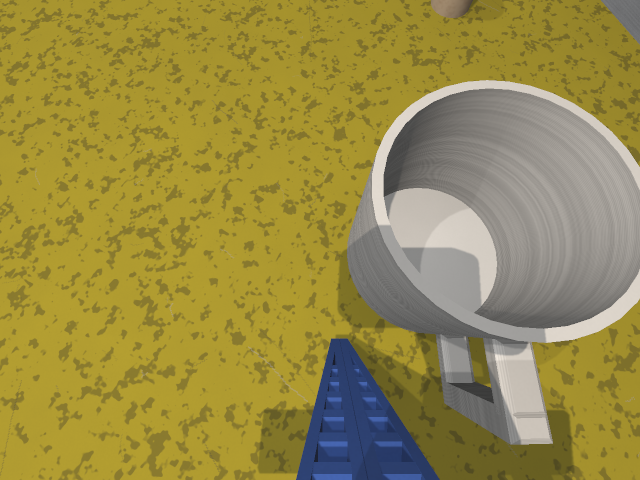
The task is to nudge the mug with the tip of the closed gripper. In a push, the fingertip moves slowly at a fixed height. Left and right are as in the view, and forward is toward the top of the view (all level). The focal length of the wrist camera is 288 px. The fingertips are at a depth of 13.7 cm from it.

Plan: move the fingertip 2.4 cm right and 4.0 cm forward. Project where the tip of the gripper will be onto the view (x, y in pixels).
[384, 267]

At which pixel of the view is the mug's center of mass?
[448, 249]

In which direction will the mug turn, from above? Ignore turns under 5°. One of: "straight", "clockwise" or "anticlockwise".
clockwise
